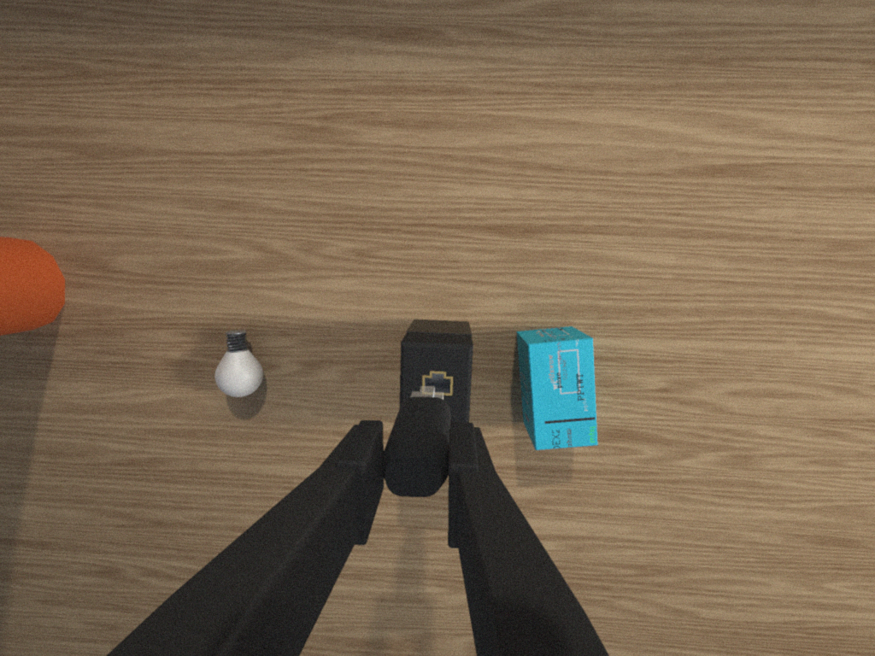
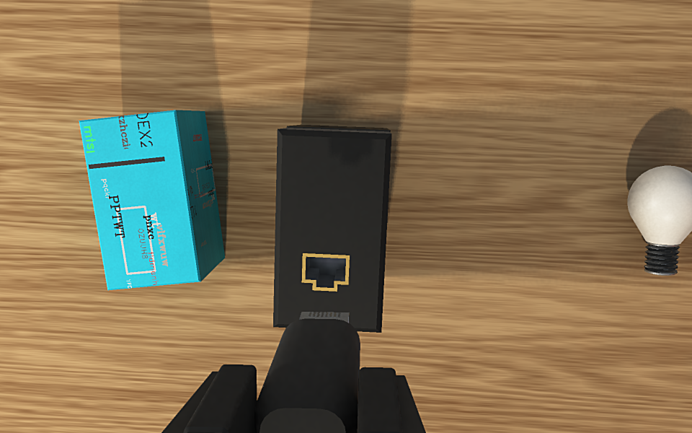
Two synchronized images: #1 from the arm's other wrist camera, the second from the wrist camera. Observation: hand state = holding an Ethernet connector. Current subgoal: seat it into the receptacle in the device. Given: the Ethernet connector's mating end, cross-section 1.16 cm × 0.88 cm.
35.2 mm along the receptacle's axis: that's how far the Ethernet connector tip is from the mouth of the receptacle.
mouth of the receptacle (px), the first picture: (437, 385)
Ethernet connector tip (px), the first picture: (427, 400)
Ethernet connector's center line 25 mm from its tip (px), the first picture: (422, 426)
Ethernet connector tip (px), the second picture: (325, 324)
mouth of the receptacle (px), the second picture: (325, 269)
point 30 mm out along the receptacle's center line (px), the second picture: (317, 297)
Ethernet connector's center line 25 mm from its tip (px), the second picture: (317, 364)
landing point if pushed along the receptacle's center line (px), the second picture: (333, 286)
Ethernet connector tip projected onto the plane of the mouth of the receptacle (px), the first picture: (432, 374)
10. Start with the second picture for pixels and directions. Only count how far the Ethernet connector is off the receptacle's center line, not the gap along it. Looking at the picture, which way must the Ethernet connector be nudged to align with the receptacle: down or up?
Up
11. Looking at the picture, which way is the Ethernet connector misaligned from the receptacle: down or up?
Down
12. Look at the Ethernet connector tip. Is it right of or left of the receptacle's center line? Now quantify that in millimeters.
2 mm right
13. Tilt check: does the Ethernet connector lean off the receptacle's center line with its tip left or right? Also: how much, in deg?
0°
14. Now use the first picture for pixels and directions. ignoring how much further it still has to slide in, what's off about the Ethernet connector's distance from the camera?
it's too close
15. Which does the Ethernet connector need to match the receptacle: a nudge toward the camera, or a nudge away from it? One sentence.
It needs a nudge away from the camera.
